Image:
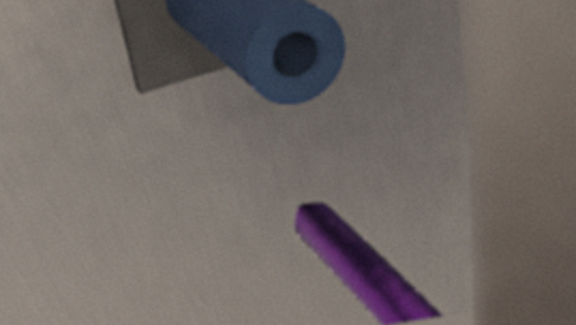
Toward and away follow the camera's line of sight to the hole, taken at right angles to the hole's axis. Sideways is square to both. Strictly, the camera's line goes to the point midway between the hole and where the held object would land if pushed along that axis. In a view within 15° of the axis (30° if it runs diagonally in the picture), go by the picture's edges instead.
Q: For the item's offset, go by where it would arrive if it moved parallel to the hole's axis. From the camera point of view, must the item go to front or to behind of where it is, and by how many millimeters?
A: To front, 14.2 mm
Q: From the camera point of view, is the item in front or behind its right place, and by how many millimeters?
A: Behind, 14.2 mm
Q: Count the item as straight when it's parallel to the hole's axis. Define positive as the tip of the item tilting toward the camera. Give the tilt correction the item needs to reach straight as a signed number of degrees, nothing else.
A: 4
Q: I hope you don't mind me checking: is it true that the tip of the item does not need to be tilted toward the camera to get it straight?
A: No
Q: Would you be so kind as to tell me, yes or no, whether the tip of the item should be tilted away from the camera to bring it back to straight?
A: No
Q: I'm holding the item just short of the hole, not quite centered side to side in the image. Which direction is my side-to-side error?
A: Leftward.
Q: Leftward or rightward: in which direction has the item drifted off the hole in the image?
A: Leftward
